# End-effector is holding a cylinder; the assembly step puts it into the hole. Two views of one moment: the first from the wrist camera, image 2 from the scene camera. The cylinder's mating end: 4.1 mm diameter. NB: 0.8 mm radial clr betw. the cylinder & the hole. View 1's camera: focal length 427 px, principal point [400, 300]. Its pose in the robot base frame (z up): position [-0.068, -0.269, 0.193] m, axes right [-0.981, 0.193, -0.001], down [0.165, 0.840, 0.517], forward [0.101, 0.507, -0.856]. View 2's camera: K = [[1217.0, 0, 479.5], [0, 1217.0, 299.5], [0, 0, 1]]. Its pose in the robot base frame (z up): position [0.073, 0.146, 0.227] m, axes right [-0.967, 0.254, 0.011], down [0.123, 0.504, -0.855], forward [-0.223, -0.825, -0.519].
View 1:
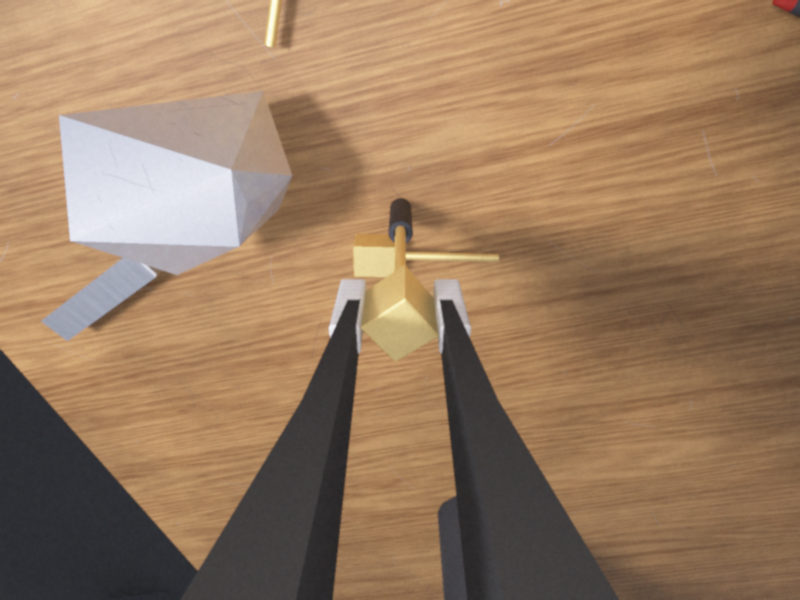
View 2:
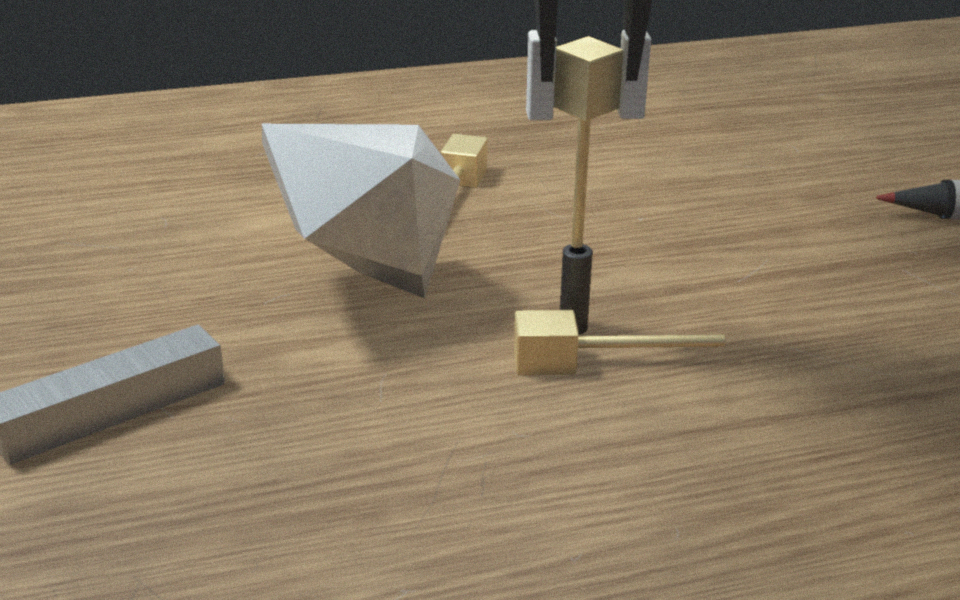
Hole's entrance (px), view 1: [400, 233]
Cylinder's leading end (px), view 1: [400, 230]
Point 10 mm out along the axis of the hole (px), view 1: [400, 242]
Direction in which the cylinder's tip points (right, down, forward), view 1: [0.00, -0.54, 0.84]
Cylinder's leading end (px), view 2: [576, 244]
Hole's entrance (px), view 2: [577, 249]
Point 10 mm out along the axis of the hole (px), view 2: [579, 224]
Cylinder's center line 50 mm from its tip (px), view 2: [585, 110]
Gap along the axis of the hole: 1 mm
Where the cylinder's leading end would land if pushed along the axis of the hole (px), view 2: [576, 247]
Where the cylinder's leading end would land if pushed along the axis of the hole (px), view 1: [400, 229]

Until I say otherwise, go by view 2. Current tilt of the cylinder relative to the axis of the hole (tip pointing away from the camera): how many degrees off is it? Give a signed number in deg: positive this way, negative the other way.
1

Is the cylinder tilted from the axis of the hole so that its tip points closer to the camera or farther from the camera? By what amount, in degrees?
Farther, 1°

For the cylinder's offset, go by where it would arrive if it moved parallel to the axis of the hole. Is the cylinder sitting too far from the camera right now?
Yes

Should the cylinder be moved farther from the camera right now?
No
